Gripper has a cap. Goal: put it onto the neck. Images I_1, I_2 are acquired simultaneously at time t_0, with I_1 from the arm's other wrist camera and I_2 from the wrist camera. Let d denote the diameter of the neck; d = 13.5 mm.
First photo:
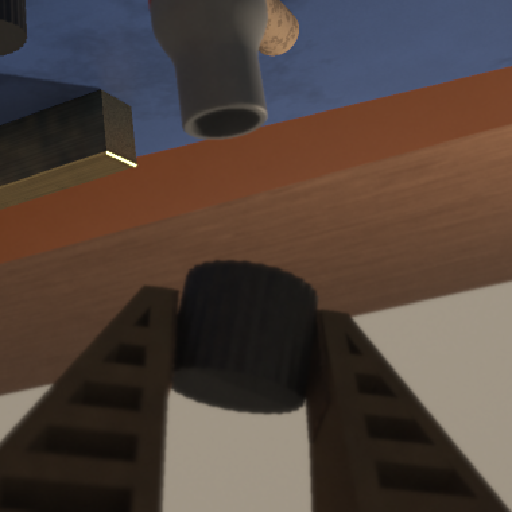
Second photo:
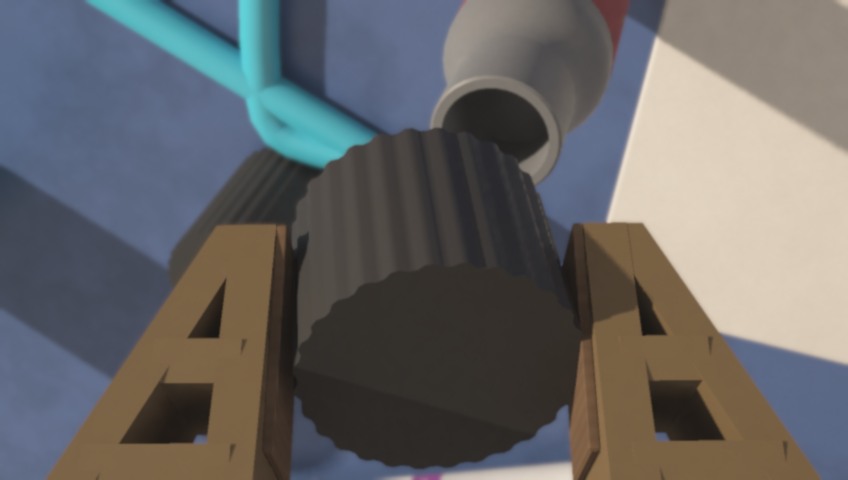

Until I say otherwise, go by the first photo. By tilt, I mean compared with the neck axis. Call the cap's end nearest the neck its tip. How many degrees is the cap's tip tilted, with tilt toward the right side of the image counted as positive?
18°

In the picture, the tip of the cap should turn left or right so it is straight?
left

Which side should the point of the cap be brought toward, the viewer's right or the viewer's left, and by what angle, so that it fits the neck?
The viewer's left, 18°

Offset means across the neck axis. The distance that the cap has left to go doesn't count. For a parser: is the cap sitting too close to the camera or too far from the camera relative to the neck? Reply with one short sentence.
It is too far from the camera.

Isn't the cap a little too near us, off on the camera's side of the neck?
No

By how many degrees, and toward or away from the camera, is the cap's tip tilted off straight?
11 degrees, away from the camera.
